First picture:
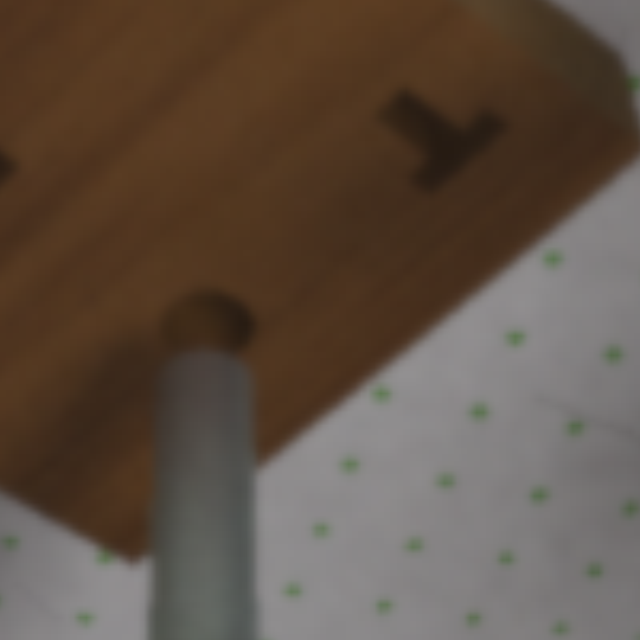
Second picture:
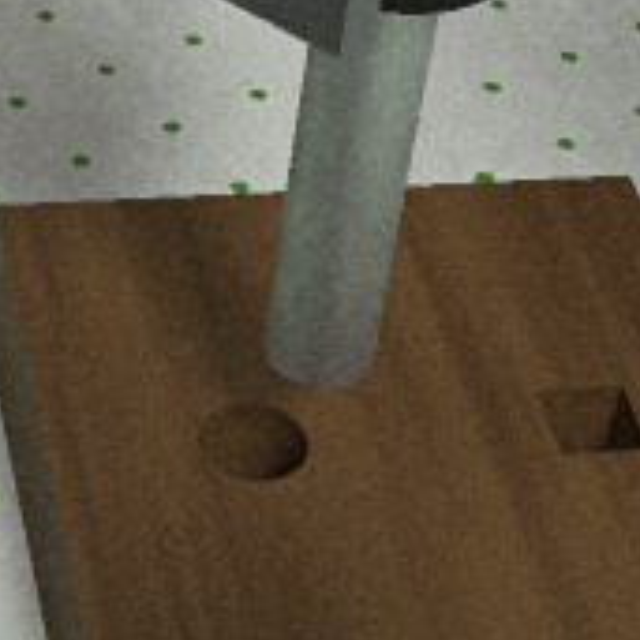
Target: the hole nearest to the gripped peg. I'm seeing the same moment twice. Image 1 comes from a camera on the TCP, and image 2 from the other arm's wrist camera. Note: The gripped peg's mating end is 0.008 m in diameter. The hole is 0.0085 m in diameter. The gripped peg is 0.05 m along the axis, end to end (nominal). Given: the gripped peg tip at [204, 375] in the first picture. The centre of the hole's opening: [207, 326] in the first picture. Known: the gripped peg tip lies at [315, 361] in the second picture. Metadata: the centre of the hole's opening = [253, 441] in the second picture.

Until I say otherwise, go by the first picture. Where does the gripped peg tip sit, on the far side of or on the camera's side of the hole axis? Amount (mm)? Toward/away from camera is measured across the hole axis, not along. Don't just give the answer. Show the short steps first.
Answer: The first picture: leading end at [204, 375], hole at [207, 326]
The second picture: leading end at [315, 361], hole at [253, 441]
Let g be the gap along the axis, d the offset away from the first picture's camera, and s the offset to the right in the first picture
s ≈ -0.2 mm
In the first picture it looks 4.1 mm out along the axis: 0.67 g + 0.74 d = 4.1
In the second picture it looks 3.5 mm across the axis (right is positive): -0.85 d - 0.52 s = 3.5
Solving: g = 10.5 mm, d = -4.0 mm
=> 4.0 mm to the camera's side
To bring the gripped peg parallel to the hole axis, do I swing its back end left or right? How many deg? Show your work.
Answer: Leading end at [204, 375]
20 mm back along its center line: [203, 555]
If it were straight, that would be at [203, 555]
The difference has a component of 0.0 px right
At about 13.25 px/mm, that's 0.0 / 13.25 = 0.0 mm
Its back end leans asin(0.0 / 20) = 0° that way
=> 0 degrees
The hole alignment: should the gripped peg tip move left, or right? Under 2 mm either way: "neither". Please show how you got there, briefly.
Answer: Leading end at [204, 375], hole at [207, 326]
Gap along the axis ≈ 10.6 mm
Pushed straight in, it lands at [205, 292]
Its miss has a component of 2.3 px left
Scale that way ≈ 11.39 px/mm
Offset = 2.3 / 11.39 = 0.2 mm
=> neither
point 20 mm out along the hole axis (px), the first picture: [206, 490]
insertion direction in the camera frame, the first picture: [-0.02, -0.49, 0.87]
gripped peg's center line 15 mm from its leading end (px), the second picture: [343, 198]
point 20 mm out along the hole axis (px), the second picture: [285, 236]
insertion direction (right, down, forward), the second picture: [-0.08, 0.78, 0.62]
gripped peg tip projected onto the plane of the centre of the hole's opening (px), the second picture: [297, 466]
